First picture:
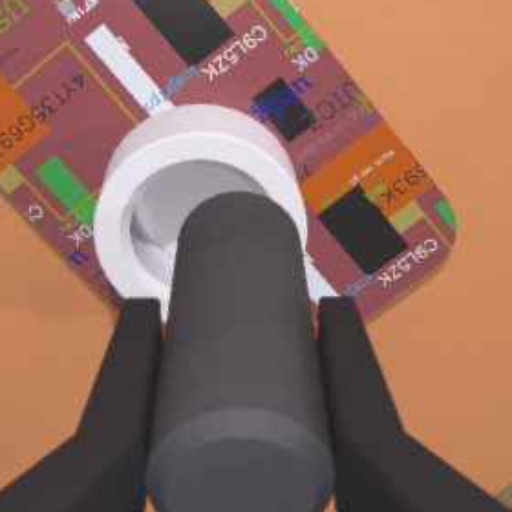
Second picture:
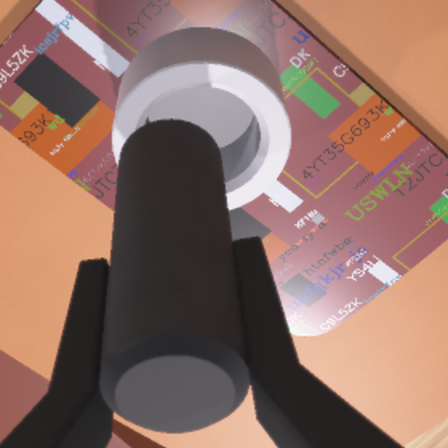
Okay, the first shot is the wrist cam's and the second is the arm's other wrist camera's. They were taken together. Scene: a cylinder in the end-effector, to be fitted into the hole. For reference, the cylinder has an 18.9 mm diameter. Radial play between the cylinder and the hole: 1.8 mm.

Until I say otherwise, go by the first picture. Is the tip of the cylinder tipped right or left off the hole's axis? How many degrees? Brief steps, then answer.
Tip at (239, 242)
50 mm back along its center line: (240, 439)
If it were straight, that would be at (257, 434)
The difference has a component of 17.4 px left
At about 9.47 px/mm, that's 17.4 / 9.47 = 1.8 mm
Its tail end leans asin(1.8 / 50) = 2° that way, so its tip points right
So: Right, 2°
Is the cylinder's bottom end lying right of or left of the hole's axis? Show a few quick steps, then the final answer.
Tip at (239, 242), hole at (200, 235)
Gap along the axis ≈ 3.7 mm
Pushed straight in, it lands at (238, 233)
Its miss has a component of 38.0 px right
Scale that way ≈ 6.35 px/mm
Offset = 38.0 / 6.35 = 6.0 mm
So: Right
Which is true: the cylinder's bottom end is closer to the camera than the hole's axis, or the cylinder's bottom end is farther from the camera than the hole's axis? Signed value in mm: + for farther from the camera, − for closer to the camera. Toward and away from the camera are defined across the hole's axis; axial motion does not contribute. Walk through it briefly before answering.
The first picture: tip at (239, 242), hole at (200, 235)
The second picture: tip at (170, 158), hole at (201, 142)
Let g be the gap along the axis, d the offset away from the first picture's camera, and s the offset to the right in the first picture
s ≈ 6.0 mm
In the first picture it looks 1.1 mm out along the axis: 0.4 g + 0.91 d - 0.05 s = 1.1
In the second picture it looks 2.8 mm out along the axis: 0.51 g - 0.85 d + 0.14 s = 2.8
Solving: g = 3.7 mm, d = -0.1 mm
So: -0.1
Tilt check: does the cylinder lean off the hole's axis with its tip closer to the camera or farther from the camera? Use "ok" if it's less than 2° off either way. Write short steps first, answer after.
Tip at (239, 242)
50 mm back along its center line: (240, 439)
If it were straight, that would be at (257, 434)
The difference has a component of 4.8 px farther from the camera
At about 7.47 px/mm, that's 4.8 / 7.47 = 0.6 mm
Its tail end leans asin(0.6 / 50) = 1° that way, so its tip points closer to the camera
So: ok
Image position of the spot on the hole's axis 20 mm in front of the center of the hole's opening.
(200, 293)
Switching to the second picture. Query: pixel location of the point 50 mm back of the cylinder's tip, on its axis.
(174, 345)
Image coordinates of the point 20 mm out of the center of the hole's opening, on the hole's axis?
(203, 203)
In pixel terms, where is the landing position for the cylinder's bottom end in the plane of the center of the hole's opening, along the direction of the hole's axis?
(170, 148)
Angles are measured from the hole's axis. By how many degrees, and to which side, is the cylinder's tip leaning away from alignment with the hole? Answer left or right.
2 degrees, left
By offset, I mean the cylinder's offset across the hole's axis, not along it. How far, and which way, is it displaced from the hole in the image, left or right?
5.9 mm left
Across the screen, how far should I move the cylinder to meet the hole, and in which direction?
5.9 mm to the right
